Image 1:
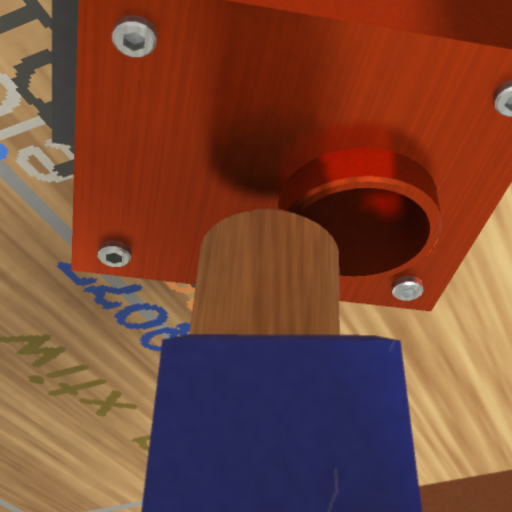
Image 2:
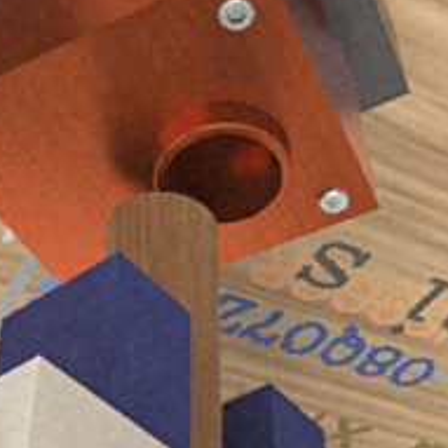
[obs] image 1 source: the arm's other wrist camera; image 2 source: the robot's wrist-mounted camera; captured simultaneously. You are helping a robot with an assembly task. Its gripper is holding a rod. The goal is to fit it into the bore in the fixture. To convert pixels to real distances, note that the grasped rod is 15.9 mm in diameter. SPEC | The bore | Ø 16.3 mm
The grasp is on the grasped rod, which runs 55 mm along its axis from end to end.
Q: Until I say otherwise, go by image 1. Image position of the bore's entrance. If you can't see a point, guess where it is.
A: [360, 234]

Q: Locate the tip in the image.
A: [270, 244]

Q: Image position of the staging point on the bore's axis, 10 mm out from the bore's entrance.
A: [367, 305]

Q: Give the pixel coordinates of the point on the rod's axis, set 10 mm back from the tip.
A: [265, 316]

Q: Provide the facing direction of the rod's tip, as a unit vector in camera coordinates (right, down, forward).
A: [0.04, -0.75, 0.66]

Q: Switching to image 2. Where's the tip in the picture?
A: [162, 224]

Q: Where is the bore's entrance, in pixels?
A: [223, 180]

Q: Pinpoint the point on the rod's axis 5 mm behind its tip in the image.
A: [161, 250]

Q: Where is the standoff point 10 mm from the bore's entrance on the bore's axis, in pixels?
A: [228, 233]

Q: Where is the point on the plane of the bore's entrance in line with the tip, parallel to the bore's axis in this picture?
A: [161, 215]

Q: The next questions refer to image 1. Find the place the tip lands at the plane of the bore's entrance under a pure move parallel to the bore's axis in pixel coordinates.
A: [270, 233]

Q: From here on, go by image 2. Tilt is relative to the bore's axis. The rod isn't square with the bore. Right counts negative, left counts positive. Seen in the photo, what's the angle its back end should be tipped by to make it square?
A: -3°

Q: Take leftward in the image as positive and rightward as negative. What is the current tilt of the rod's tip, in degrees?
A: -3°

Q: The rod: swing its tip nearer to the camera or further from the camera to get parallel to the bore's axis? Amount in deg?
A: 1° further

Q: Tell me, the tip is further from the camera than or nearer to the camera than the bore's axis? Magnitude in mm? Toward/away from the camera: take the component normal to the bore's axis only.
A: 5.8 mm further

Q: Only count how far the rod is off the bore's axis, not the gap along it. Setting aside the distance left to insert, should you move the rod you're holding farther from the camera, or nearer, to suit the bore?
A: Nearer
